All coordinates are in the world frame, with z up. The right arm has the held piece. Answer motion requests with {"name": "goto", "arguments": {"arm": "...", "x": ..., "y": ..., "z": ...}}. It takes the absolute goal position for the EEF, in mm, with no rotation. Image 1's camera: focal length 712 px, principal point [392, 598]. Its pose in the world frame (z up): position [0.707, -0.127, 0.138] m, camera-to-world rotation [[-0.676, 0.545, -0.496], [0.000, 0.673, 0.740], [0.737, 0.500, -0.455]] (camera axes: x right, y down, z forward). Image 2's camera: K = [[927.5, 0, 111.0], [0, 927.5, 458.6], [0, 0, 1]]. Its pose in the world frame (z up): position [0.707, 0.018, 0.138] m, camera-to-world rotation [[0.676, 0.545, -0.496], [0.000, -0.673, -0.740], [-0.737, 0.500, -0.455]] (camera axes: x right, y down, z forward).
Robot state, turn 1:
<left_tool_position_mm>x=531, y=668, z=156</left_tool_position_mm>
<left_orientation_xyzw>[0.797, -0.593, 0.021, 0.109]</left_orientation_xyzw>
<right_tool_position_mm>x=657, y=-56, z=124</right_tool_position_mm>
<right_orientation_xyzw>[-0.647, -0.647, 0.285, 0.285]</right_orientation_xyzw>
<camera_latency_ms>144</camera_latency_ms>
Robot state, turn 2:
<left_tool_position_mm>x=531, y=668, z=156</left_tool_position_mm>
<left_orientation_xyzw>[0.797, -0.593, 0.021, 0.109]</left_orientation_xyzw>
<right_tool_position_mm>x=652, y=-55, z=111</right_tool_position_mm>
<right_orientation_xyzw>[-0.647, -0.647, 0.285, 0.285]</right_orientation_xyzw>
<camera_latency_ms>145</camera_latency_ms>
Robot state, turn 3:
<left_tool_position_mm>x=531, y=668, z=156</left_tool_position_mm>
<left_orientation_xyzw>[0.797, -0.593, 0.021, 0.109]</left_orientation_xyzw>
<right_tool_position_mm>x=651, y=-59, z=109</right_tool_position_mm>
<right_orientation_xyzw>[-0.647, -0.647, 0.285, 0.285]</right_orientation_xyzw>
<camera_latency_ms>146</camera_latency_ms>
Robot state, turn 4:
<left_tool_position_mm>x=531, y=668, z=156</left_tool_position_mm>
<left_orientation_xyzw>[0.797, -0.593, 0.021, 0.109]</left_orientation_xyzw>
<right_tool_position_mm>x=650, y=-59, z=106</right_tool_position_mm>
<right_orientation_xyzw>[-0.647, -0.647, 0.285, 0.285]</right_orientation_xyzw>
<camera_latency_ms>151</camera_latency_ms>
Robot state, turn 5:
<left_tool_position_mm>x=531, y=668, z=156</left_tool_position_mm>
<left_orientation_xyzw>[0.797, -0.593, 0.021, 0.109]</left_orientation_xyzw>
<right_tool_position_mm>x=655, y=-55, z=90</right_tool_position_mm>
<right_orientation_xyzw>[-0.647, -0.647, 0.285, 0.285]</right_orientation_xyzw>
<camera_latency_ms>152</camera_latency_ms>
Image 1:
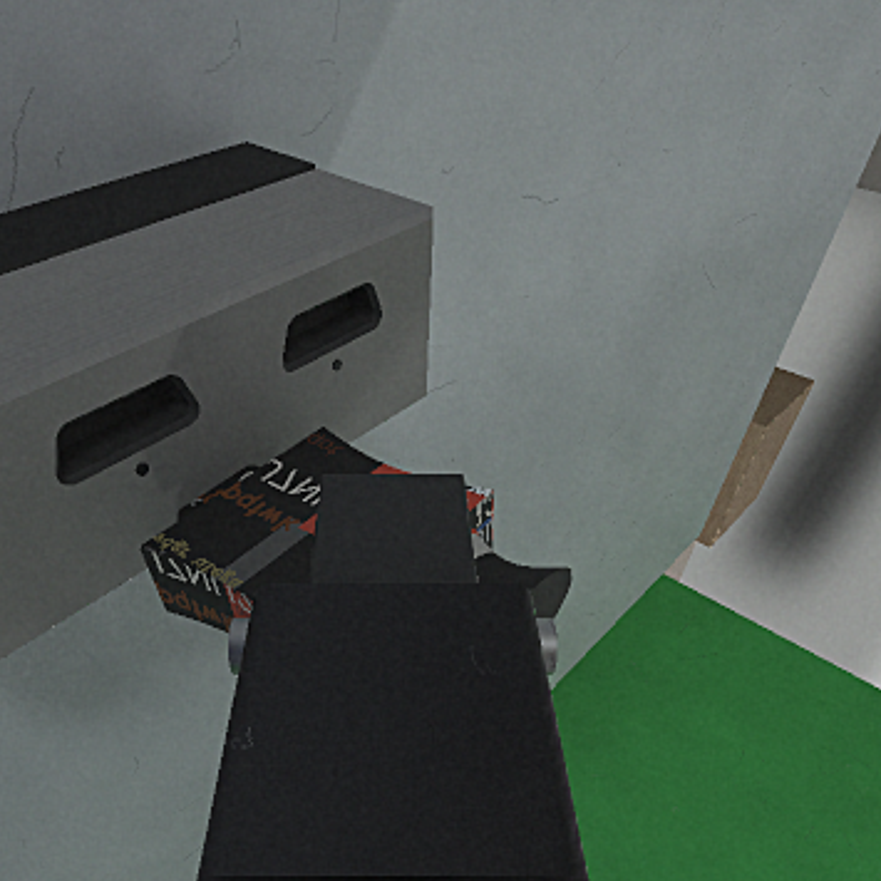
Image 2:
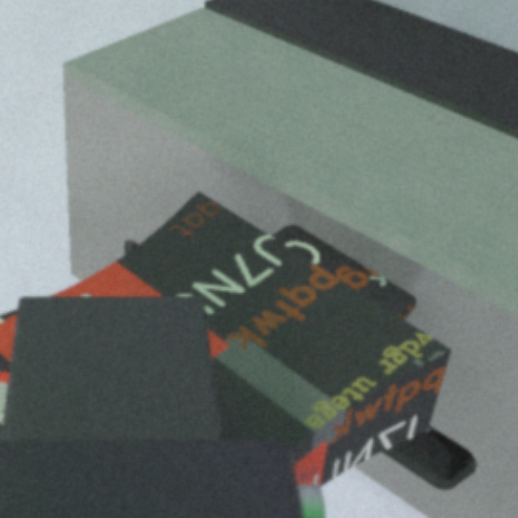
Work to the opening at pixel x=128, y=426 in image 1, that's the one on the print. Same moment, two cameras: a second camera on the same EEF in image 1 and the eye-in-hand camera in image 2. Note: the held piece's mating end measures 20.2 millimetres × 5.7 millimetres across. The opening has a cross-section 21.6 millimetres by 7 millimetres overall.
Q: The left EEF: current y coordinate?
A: 668 mm
